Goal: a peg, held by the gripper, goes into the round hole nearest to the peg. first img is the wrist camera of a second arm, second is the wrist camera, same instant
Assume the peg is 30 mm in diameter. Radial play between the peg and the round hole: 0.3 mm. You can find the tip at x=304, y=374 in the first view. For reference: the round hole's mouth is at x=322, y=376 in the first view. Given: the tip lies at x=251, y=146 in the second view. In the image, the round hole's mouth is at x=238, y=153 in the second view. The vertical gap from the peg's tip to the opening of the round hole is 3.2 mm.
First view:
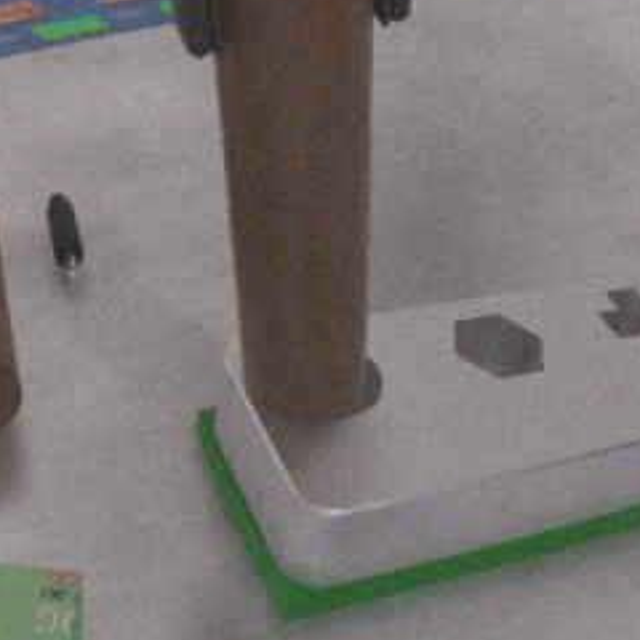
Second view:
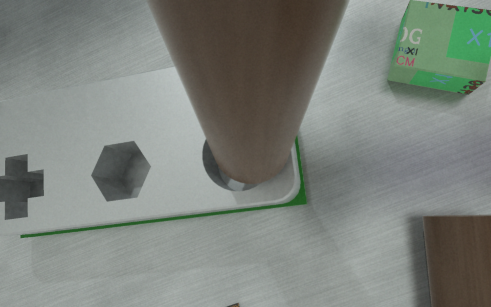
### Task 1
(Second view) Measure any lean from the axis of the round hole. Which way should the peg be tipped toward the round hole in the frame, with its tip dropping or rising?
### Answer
rising
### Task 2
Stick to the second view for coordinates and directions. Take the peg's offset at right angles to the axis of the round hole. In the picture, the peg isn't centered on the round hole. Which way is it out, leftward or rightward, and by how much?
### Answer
Rightward, 5.9 mm
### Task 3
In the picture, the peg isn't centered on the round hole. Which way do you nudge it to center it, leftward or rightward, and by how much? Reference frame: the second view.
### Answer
Leftward, 5.9 mm
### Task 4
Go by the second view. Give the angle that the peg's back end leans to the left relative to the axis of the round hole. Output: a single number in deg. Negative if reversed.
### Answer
-10
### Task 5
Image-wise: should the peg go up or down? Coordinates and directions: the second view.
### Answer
Down
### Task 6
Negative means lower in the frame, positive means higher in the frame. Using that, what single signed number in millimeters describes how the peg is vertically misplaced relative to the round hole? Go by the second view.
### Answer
+2.1 mm
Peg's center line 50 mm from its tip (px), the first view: x=299, y=218
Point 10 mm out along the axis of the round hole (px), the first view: x=328, y=345
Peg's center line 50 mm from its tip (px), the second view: x=250, y=92
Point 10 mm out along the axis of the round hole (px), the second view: x=232, y=149
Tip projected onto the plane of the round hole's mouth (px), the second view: x=252, y=147
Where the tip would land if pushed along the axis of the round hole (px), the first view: x=302, y=383
